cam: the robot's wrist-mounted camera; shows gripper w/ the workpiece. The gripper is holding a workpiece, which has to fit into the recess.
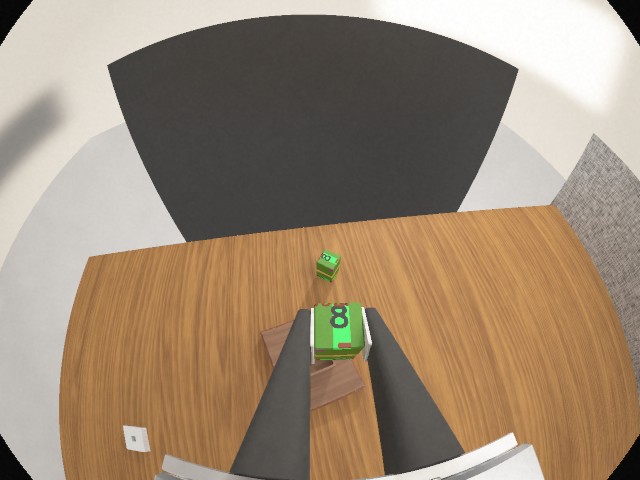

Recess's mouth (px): (316, 357)
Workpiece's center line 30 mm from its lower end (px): (339, 325)
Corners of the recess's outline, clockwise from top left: (300, 351), (323, 341), (333, 364), (310, 374)
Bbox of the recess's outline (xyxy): [300, 341, 333, 374]
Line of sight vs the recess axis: 9 degrees
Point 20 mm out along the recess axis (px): (317, 353)
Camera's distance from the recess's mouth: 20.2 cm
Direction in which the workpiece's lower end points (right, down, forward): [-0.01, 0.62, 0.79]
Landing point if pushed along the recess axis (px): (327, 361)
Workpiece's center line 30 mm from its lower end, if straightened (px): (339, 324)
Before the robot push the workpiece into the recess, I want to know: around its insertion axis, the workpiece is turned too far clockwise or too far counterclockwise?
Too far clockwise
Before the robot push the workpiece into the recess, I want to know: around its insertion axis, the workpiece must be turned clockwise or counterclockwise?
Counterclockwise
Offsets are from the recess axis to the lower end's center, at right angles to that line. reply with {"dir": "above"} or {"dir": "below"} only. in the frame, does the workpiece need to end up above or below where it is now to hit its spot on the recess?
{"dir": "above"}
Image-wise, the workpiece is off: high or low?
Low
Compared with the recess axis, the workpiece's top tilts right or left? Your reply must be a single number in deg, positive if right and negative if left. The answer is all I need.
-1
